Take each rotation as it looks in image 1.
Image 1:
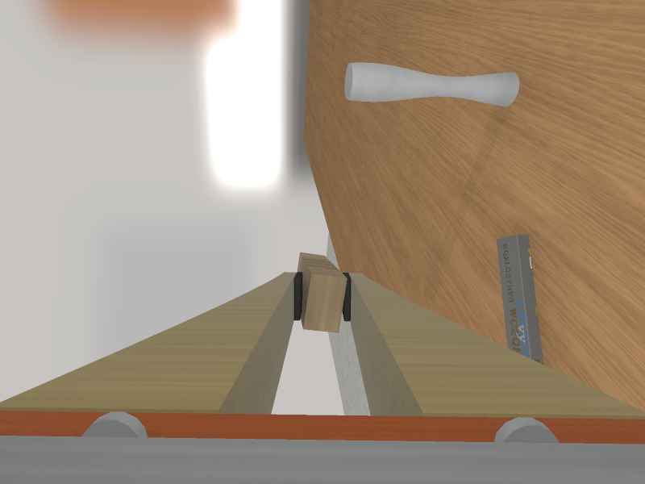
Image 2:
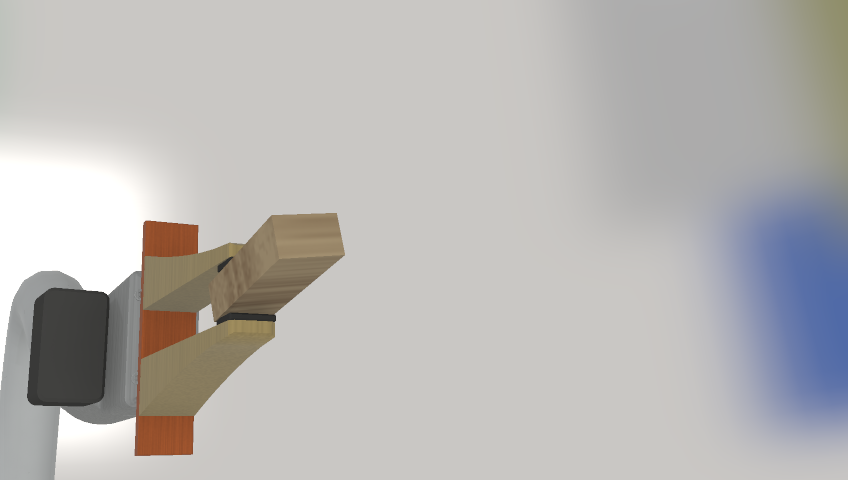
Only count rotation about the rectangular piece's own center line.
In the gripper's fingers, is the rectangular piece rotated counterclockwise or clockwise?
clockwise
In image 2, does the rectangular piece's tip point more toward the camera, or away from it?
toward
